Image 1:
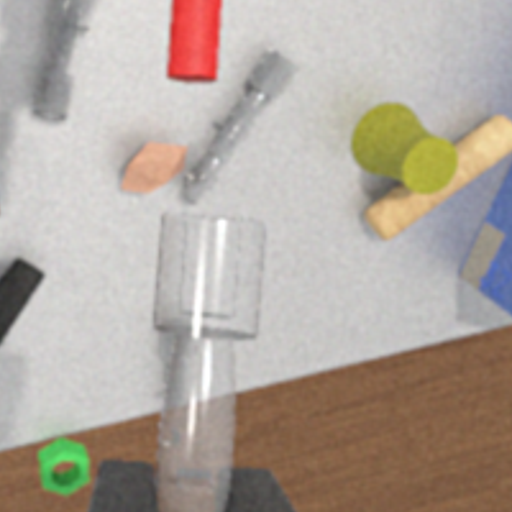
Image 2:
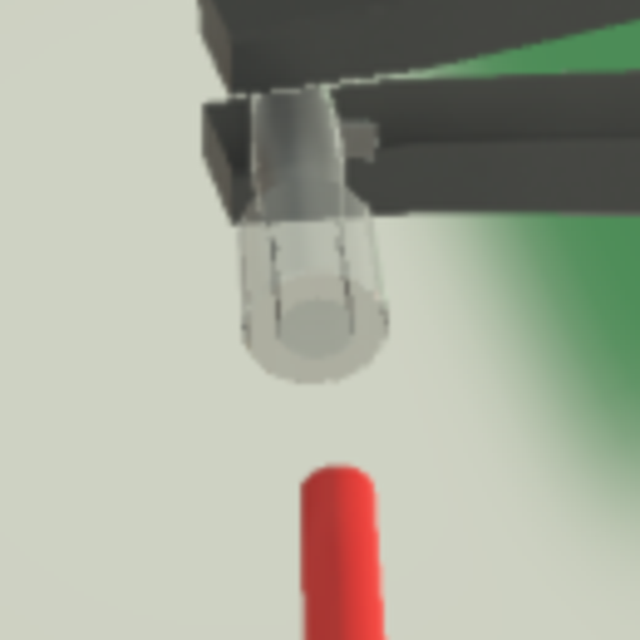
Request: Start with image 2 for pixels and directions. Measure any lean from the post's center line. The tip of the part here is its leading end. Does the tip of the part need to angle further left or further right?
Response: Further left
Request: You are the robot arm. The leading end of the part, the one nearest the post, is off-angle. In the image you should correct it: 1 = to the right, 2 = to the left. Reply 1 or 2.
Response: 2
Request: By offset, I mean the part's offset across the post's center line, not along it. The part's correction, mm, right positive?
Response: 1 mm
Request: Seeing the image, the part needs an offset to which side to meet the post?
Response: The right
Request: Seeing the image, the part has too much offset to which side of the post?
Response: The left
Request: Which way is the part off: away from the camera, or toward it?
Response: toward
